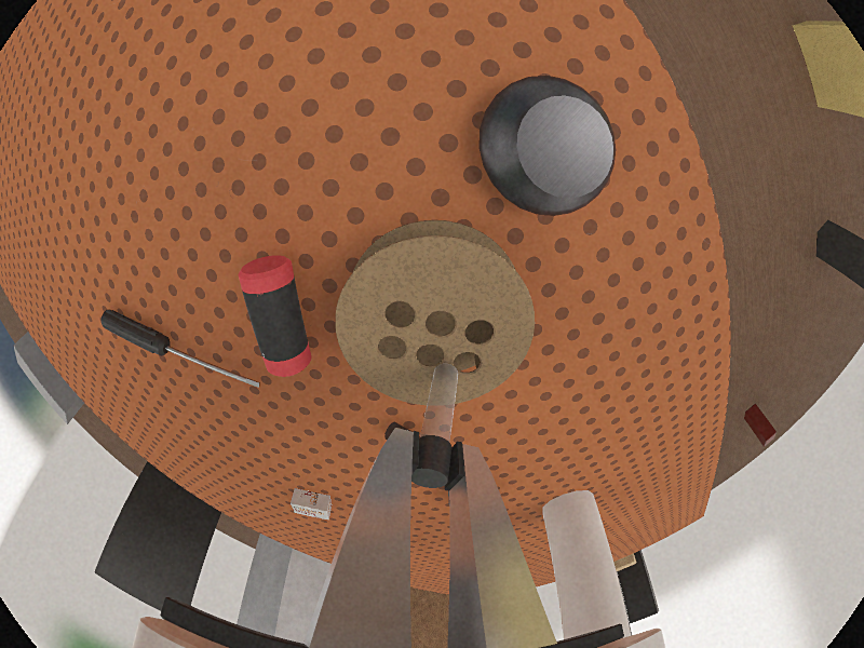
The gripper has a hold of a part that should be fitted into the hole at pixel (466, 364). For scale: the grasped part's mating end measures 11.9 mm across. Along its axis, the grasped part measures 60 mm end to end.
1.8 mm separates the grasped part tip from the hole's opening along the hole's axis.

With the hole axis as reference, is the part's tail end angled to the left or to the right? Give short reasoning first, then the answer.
Tip at [446, 371]
50 mm back along its center line: [431, 456]
If it were straight, that would be at [450, 457]
The difference has a component of 18.8 px to the left
At about 2.66 px/mm, that's 18.8 / 2.66 = 7.1 mm
Its tail end leans asin(7.1 / 50) = 8° that way, so its tip points to the right
=> left
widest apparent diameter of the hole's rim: 27 px
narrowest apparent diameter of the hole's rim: 21 px
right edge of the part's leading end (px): [457, 371]
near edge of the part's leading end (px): [445, 363]
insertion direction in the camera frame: [0.00, -0.53, 0.85]
